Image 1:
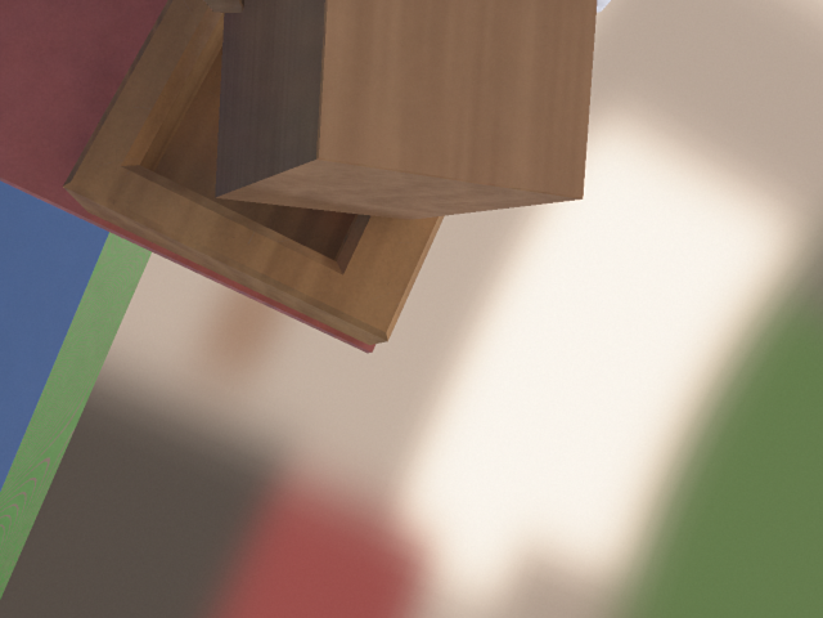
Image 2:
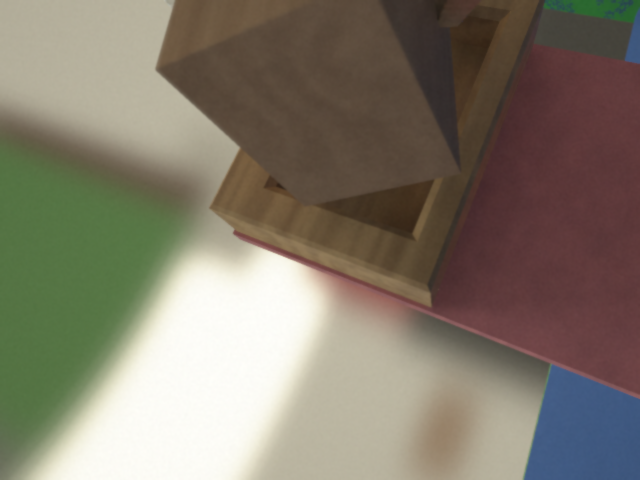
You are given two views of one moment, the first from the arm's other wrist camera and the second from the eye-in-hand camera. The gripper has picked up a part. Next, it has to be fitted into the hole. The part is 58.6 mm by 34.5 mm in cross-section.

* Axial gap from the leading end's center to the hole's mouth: 8.5 mm
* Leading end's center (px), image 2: x=378, y=84
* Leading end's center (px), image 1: x=328, y=32
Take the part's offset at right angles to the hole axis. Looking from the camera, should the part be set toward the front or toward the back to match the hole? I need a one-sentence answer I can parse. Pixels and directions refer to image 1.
It should be set toward the front.
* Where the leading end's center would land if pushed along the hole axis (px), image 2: x=382, y=104
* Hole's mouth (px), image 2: x=387, y=99
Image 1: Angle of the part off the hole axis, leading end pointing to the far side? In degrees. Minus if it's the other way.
5
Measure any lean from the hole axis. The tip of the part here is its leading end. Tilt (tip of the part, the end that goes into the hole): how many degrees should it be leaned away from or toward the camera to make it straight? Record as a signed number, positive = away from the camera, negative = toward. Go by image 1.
-5°
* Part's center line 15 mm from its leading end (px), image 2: x=351, y=37
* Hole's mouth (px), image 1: x=316, y=62
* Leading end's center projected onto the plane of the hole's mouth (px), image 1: x=323, y=55
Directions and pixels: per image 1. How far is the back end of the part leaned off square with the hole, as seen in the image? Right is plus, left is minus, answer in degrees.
16°
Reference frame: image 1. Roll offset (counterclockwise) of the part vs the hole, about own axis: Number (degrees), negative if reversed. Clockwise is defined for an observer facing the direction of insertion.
24
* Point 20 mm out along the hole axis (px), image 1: x=329, y=4
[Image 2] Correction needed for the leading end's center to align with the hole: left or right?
Right
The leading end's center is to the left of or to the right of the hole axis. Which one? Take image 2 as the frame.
Left
